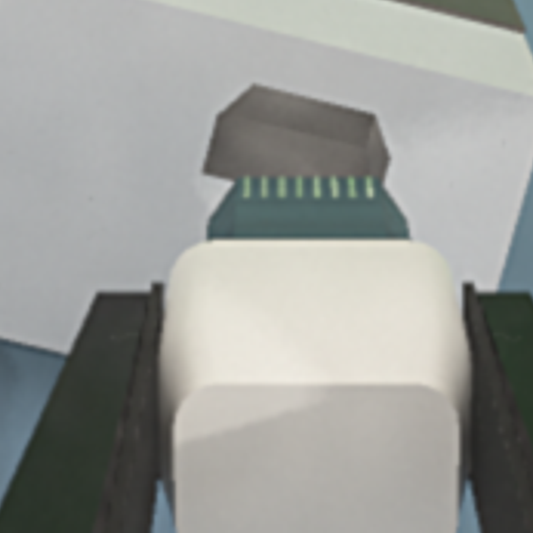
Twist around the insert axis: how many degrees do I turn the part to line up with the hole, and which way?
15°, clockwise

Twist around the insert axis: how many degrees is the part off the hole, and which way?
15°, counterclockwise

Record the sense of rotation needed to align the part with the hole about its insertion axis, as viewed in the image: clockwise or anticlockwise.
clockwise

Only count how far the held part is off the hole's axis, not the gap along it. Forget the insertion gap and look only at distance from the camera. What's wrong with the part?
Too close to the camera.

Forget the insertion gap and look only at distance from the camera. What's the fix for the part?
Move it away from the camera.
